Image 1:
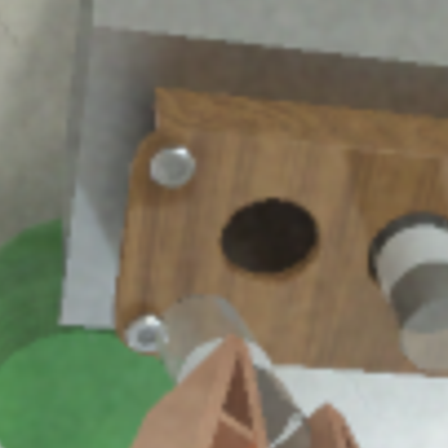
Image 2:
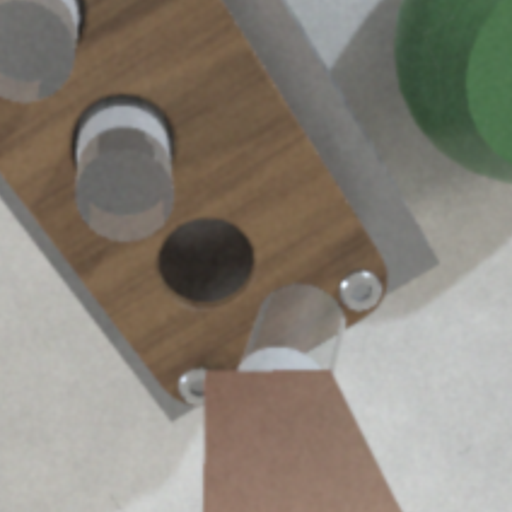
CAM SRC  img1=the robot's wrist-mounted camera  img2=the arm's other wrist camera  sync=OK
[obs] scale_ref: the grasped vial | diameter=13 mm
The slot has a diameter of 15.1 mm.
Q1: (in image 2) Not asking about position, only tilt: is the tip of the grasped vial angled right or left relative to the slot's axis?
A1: Right

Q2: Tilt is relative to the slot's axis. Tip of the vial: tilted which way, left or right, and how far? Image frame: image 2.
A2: 16° to the right

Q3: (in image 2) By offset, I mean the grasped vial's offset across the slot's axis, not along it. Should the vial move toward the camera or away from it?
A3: toward

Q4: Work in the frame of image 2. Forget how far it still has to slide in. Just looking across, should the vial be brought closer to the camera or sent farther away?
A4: closer
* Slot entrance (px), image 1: (270,242)
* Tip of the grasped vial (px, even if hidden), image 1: (198,333)
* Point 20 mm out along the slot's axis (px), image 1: (286,317)
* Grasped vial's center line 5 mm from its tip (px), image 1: (205,345)
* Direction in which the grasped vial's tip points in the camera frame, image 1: [-0.23, -0.33, 0.92]
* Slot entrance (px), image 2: (207,265)
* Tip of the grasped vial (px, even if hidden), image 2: (302,319)
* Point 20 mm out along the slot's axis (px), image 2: (216,321)
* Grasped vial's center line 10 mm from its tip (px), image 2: (292,354)
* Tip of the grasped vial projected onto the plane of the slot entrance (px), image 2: (292,286)
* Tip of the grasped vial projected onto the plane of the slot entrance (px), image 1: (193,286)

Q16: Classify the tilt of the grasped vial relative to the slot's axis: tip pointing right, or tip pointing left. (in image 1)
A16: Left

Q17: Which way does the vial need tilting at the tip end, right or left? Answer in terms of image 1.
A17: Right

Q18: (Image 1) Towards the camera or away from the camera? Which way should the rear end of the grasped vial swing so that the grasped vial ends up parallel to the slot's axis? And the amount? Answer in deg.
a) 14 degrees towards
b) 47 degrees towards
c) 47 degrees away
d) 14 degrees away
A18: d

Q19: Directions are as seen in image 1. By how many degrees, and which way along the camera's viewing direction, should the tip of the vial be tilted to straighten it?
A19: 14° toward the camera
